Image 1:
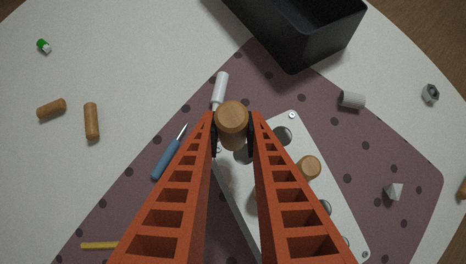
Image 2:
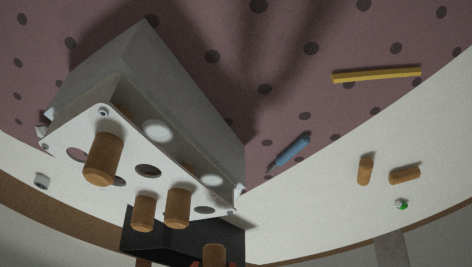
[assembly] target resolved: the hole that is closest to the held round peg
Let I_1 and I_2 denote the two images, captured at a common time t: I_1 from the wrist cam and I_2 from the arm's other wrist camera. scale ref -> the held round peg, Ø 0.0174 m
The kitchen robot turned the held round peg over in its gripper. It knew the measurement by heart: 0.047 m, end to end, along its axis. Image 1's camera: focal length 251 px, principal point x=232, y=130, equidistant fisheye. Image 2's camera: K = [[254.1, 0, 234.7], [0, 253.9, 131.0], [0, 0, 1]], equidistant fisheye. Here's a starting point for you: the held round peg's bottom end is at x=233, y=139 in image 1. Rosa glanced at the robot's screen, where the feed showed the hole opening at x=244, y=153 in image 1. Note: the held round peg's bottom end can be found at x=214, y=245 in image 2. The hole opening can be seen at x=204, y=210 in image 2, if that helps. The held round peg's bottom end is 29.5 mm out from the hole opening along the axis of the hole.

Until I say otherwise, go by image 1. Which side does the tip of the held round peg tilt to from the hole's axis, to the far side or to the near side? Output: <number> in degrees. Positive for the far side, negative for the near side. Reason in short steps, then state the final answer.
Tip at x=233, y=139
30 mm back along its center line: x=232, y=125
If it were straight, that would be at x=233, y=122
The difference has a component of 3.0 px to the near side
At about 1.67 px/mm, that's 3.0 / 1.67 = 1.8 mm
Its tail end leans asin(1.8 / 30) = 3° that way, so its tip points to the far side
=> 3
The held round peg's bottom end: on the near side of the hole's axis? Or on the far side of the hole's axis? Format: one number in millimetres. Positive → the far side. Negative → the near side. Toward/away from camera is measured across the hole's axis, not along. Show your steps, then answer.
Image 1: tip at x=233, y=139, hole at x=244, y=153
Image 2: tip at x=214, y=245, hole at x=204, y=210
Let g be the gap along the axis, d the offset away from image 1's camera, and s the offset to the right in image 1
s ≈ -9.0 mm
In image 1 it looks 8.4 mm out along the axis: 0.26 g + 0.96 d + 0.09 s = 8.4
In image 2 it looks 27.8 mm out along the axis: 0.93 g + 0.37 d + 0.02 s = 27.8
Solving: g = 29.4 mm, d = 1.6 mm
=> 1.6
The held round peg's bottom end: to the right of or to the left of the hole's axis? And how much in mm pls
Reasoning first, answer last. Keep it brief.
Tip at x=233, y=139, hole at x=244, y=153
Gap along the axis ≈ 29.5 mm
Pushed straight in, it lands at x=233, y=150
Its miss has a component of 11.5 px left
Scale that way ≈ 1.28 px/mm
Offset = 11.5 / 1.28 = 9.0 mm
=> 9.0 mm left
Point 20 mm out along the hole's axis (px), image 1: x=245, y=146
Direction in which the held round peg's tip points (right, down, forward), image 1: [0.02, 0.29, 0.96]
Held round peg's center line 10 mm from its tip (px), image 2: x=214, y=258
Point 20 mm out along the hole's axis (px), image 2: x=203, y=233
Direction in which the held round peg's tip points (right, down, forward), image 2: [-0.02, -0.73, 0.68]
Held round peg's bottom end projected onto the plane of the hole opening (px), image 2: x=215, y=211
